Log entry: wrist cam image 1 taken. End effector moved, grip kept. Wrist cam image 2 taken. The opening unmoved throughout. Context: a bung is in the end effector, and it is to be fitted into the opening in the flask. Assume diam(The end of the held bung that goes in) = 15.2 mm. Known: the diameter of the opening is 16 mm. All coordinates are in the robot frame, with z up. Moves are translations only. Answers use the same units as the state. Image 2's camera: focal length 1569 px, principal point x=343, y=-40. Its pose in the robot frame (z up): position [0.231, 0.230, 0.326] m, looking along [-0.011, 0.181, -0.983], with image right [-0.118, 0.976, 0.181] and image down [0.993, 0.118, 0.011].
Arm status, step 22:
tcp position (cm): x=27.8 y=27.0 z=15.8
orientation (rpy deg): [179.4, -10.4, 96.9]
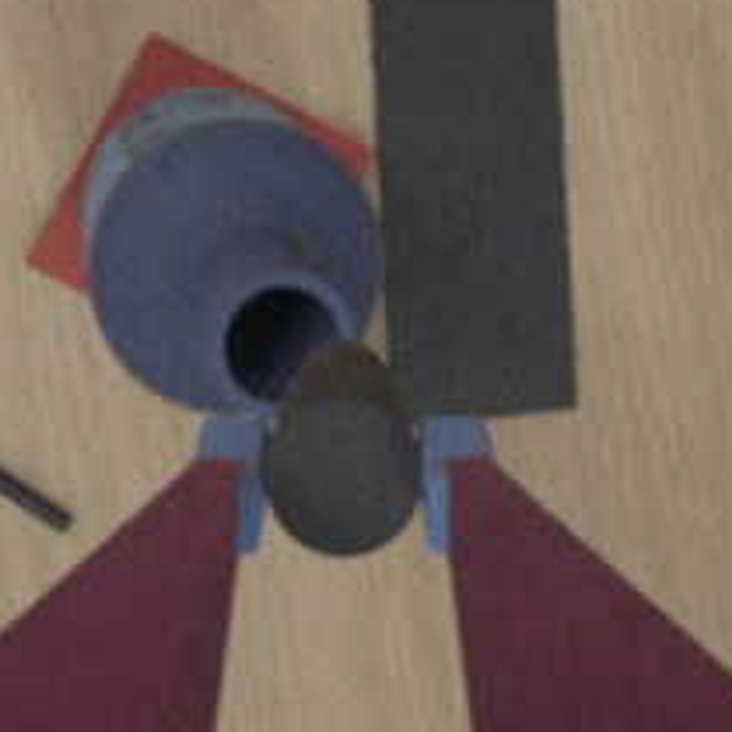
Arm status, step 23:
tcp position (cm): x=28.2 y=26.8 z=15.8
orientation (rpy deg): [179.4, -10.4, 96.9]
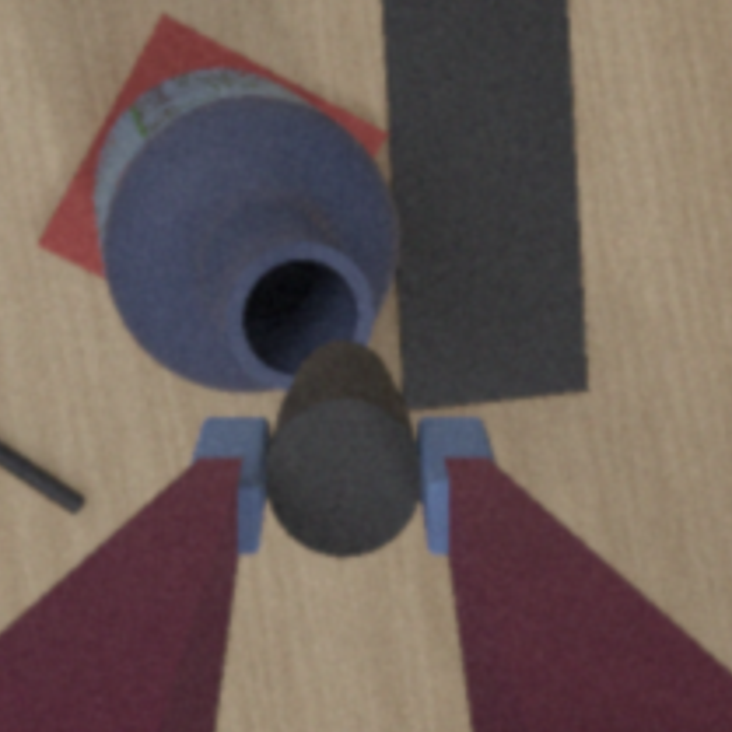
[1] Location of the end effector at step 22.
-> x=27.8 y=27.0 z=15.8

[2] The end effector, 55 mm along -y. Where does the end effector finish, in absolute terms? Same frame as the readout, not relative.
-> x=28.2 y=21.3 z=15.8
